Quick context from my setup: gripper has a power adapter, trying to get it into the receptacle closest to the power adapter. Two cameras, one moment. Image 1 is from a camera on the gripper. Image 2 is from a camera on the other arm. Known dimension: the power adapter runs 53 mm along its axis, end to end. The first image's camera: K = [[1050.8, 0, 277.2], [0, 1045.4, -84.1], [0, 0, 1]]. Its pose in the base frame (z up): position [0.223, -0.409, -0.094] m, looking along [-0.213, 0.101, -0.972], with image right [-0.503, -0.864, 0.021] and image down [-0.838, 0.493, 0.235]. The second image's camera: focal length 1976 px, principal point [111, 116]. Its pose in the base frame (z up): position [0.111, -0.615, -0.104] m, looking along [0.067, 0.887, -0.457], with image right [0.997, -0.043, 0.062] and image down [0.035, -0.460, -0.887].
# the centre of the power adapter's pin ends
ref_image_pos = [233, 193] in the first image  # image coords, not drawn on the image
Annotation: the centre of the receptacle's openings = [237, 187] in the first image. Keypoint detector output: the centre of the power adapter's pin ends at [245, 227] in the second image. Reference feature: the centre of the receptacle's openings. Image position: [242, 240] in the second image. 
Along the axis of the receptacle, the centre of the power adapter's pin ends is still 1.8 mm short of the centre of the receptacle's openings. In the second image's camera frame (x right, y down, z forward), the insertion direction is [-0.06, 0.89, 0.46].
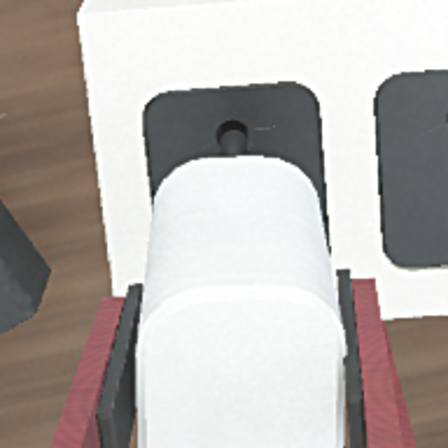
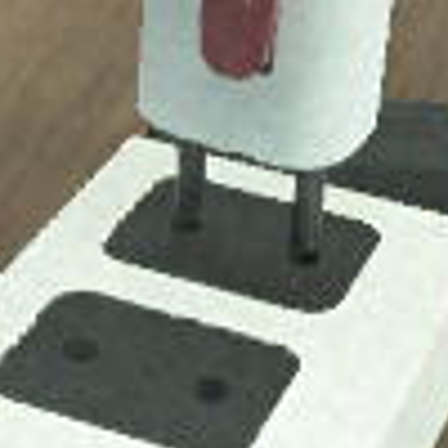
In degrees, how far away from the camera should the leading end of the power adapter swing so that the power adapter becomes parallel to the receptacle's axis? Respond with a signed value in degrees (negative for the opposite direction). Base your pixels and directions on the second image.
-2
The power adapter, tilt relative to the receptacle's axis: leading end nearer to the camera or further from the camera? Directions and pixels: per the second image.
Further
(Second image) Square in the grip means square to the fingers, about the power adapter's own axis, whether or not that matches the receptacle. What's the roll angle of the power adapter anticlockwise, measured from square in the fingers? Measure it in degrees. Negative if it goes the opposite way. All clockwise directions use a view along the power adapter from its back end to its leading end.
-6
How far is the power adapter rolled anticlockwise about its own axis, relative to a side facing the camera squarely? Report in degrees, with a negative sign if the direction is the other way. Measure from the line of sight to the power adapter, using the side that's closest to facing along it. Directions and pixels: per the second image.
-22
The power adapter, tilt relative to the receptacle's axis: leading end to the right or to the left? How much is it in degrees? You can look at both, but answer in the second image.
Right, 1°
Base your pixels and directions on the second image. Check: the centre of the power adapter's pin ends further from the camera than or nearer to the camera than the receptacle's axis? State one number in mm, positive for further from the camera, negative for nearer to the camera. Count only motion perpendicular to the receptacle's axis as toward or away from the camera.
0.6
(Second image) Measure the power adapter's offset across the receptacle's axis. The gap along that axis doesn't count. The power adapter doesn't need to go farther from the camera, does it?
No, it doesn't.
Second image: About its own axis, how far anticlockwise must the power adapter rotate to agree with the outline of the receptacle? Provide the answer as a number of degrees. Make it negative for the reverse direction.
5
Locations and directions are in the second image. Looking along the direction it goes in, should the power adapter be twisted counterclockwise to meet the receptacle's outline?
Yes.
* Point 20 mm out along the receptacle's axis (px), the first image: [235, 252]
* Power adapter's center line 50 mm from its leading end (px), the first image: [241, 396]
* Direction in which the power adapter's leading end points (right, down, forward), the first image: [-0.06, -0.23, 0.97]
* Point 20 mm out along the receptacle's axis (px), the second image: [255, 121]
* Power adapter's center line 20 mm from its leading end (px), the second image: [256, 110]
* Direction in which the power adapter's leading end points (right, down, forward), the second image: [-0.05, 0.87, 0.49]
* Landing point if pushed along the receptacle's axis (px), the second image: [244, 238]
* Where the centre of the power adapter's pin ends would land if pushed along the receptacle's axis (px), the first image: [233, 188]
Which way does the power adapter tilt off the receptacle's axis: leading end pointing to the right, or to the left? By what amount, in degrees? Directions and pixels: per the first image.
Left, 2°
